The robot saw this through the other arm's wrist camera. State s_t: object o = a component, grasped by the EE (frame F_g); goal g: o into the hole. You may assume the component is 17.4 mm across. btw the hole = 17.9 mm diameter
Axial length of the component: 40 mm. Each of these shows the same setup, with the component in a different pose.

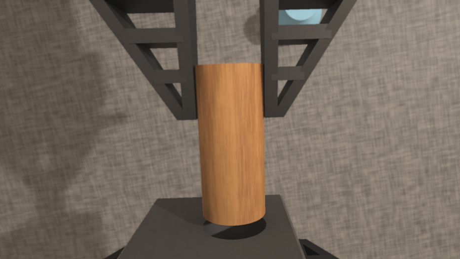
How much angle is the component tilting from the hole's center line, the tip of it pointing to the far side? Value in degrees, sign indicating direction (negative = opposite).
0

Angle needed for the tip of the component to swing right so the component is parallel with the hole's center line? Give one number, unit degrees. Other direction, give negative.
0

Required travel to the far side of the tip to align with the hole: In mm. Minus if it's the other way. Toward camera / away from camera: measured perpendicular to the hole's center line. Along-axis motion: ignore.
-0.2

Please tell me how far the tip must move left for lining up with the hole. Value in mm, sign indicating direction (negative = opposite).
0.0
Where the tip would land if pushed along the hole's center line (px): (234, 223)
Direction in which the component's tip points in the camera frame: [0.03, 0.98, 0.20]
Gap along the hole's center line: 3.7 mm

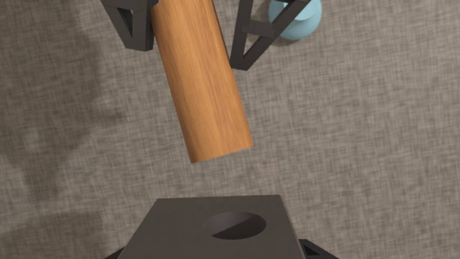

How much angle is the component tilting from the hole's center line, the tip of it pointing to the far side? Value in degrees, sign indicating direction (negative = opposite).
-12

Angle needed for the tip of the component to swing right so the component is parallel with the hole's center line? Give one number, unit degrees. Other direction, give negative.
-14

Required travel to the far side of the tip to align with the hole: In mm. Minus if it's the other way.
0.4

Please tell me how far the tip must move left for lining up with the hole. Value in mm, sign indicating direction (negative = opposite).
-2.6
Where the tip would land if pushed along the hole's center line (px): (225, 225)
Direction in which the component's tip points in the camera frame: [0.27, 0.96, 0.01]
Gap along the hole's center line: 20.4 mm

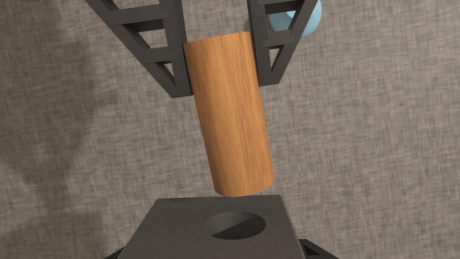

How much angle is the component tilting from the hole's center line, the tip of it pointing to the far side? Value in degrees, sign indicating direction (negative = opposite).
5

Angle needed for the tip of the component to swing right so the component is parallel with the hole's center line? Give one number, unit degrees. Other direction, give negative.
-9

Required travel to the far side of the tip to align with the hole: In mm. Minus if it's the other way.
-3.7

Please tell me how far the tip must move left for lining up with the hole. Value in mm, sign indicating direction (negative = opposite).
3.1
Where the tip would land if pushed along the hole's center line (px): (245, 218)
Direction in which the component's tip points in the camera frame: [0.17, 0.94, 0.28]
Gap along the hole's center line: 10.9 mm

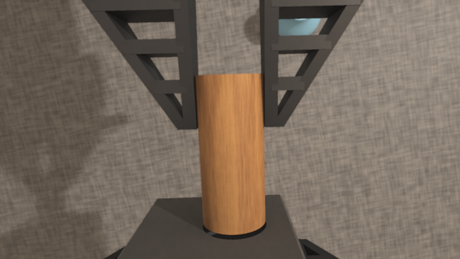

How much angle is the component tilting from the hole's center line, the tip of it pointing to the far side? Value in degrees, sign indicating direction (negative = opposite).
0

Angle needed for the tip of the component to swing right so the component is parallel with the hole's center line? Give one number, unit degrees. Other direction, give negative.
0

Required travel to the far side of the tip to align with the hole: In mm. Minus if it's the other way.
0.0

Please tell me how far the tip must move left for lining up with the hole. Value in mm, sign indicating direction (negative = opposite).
0.0
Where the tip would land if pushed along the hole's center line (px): (234, 224)
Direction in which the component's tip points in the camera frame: [0.03, 0.98, 0.20]
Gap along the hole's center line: 1.2 mm

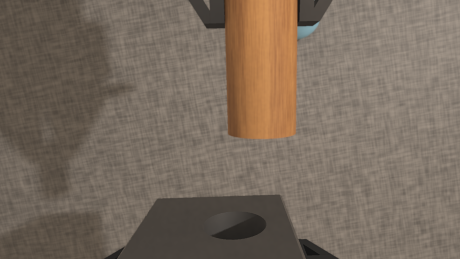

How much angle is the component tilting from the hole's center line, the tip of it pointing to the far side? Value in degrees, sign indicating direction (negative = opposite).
0

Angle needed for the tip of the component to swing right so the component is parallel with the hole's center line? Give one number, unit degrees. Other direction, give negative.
1

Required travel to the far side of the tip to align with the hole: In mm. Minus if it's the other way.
2.7

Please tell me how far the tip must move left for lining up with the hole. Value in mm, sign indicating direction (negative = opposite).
7.9
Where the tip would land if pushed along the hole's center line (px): (263, 227)
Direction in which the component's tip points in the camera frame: [0.02, 0.98, 0.20]
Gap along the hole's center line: 26.3 mm

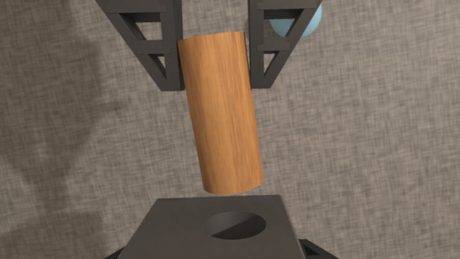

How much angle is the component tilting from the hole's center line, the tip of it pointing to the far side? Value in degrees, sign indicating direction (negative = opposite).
3

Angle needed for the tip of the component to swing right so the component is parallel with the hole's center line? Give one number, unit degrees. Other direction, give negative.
-6

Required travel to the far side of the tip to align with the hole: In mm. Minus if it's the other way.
-4.2

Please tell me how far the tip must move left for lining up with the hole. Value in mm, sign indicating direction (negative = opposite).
0.1
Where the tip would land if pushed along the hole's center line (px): (234, 217)
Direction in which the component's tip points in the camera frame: [0.14, 0.96, 0.25]
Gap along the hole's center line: 11.1 mm

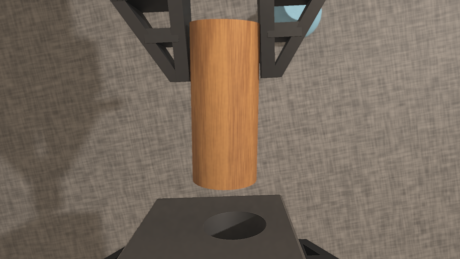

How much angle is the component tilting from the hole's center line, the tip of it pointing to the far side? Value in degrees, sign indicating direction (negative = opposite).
2

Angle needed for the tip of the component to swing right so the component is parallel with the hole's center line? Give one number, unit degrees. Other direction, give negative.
2

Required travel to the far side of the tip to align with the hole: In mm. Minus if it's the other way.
-0.2

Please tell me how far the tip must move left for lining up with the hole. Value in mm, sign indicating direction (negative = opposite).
-2.2
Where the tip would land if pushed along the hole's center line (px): (226, 224)
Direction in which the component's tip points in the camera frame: [-0.02, 0.97, 0.22]
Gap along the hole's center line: 13.4 mm

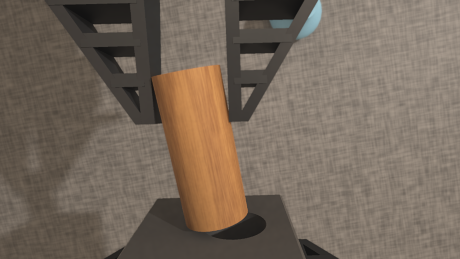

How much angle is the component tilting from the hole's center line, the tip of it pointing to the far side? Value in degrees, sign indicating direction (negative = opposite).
0

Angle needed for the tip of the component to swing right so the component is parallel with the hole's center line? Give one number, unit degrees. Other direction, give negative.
-9

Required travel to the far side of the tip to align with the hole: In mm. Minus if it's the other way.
0.2

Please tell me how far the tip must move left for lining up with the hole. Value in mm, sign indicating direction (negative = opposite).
-4.8
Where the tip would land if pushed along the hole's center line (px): (217, 225)
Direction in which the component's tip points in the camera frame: [0.18, 0.96, 0.21]
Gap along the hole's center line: 2.8 mm
